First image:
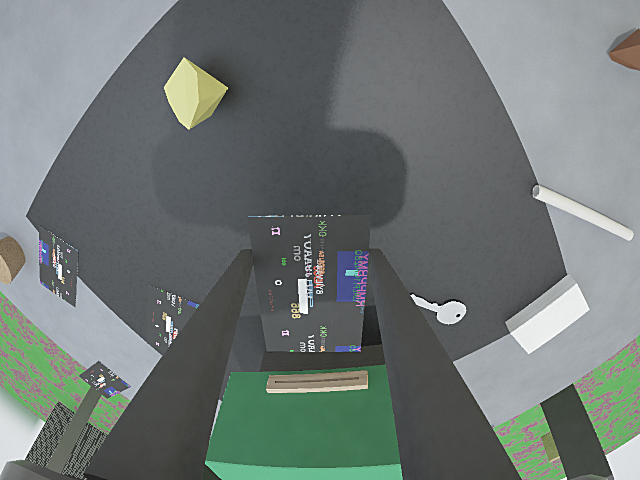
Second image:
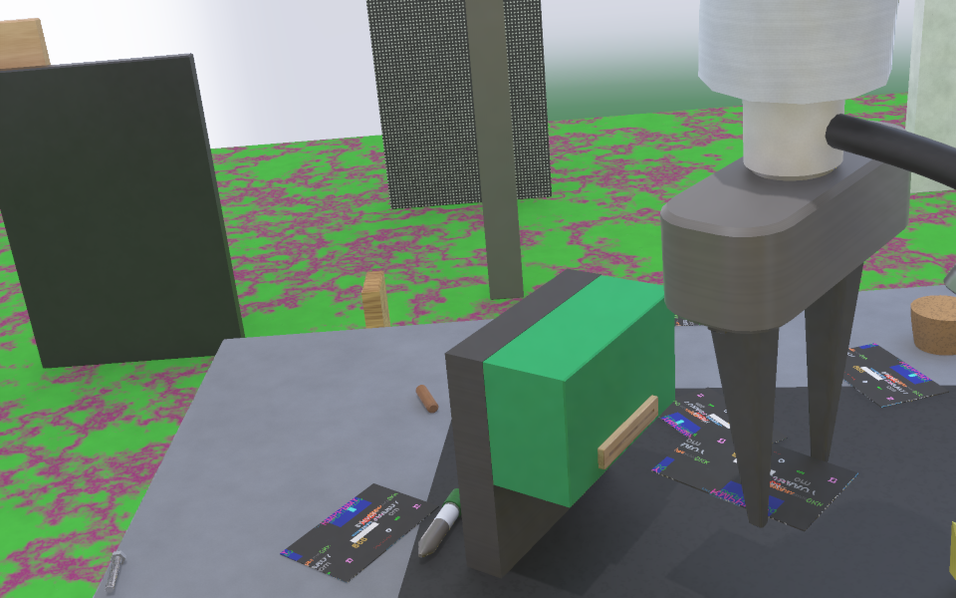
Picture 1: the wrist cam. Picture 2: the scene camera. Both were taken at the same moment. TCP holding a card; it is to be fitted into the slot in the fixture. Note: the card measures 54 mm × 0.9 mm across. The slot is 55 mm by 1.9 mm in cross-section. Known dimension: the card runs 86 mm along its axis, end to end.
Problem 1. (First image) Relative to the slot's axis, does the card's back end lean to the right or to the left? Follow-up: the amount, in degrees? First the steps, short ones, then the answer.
Tip at [313, 351]
50 mm back along its center line: [310, 282]
If it were straight, that would be at [294, 283]
The difference has a component of 16.2 px to the right
At about 2.05 px/mm, that's 16.2 / 2.05 = 7.9 mm
Its back end leans asin(7.9 / 50) = 9° that way, so its tip points to the left
=> 9° right
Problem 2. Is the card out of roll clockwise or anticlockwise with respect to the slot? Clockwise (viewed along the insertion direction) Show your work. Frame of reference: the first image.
Across its tip, its midline runs from [269, 350] to [357, 351]
Matched to the slot, that would run from [269, 348] to [358, 353]
So it's rolled about 4° anticlockwise
=> anticlockwise
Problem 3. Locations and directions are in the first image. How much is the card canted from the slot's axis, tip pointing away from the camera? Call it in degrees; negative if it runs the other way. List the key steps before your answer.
Tip at [313, 351]
50 mm back along its center line: [310, 282]
If it were straight, that would be at [294, 283]
The difference has a component of 2.5 px nearer to the camera
At about 1.18 px/mm, that's 2.5 / 1.18 = 2.1 mm
Its back end leans asin(2.1 / 50) = 2° that way, so its tip points further from the camera
=> +2
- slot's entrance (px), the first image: [316, 380]
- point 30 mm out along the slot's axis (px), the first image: [306, 350]
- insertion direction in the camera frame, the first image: [0.17, 0.87, 0.47]
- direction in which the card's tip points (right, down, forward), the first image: [0.01, 0.88, 0.48]
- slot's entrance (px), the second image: [632, 431]
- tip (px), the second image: [680, 445]
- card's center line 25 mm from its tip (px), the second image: [721, 460]
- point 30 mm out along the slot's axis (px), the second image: [683, 444]
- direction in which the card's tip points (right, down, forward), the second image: [-0.72, -0.22, 0.66]
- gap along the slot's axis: 30.6 mm
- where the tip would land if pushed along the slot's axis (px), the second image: [628, 432]
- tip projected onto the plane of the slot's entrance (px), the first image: [322, 382]
